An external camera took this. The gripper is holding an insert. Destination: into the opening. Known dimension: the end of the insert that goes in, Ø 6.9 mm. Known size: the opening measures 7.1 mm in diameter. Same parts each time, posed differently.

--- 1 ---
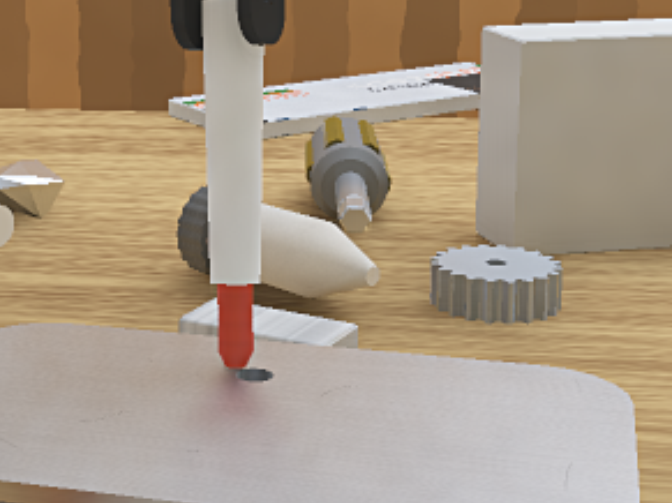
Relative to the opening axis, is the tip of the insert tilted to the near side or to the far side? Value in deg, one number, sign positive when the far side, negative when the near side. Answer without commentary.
-15.7
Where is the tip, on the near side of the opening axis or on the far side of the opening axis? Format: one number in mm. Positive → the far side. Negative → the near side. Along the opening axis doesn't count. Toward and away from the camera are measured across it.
2
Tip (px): [235, 366]
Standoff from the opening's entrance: 1 mm

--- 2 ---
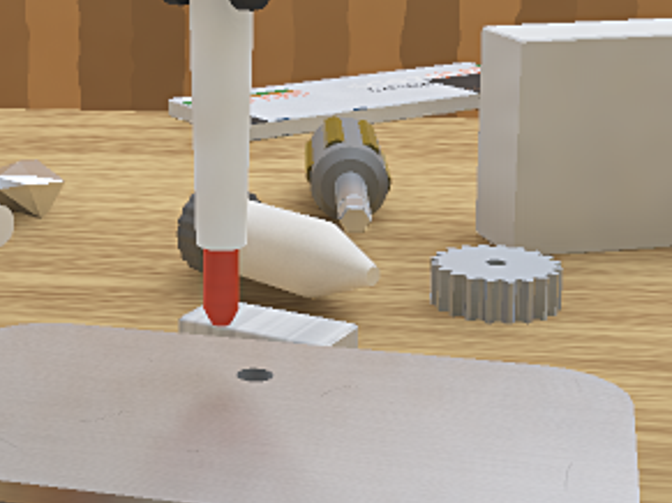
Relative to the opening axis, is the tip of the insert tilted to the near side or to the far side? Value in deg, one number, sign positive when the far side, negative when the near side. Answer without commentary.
0.0
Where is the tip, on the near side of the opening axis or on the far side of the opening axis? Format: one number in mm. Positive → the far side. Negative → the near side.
4
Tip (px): [221, 323]
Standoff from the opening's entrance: 9 mm

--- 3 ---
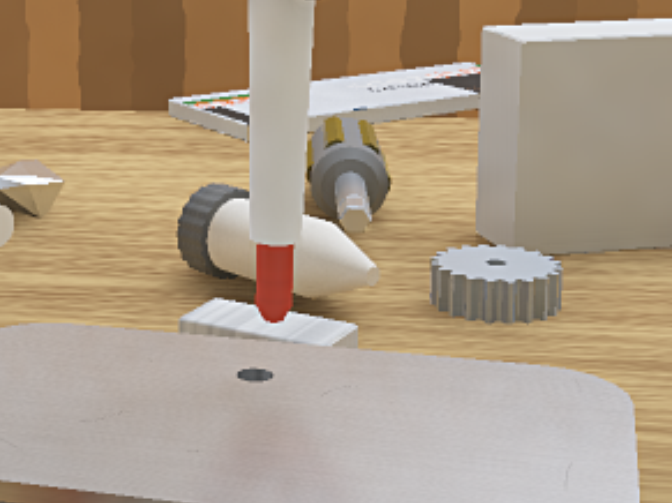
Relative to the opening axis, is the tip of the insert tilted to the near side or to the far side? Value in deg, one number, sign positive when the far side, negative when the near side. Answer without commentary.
1.0
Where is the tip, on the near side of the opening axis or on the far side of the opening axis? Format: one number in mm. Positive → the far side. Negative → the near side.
-2
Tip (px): [273, 319]
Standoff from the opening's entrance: 12 mm
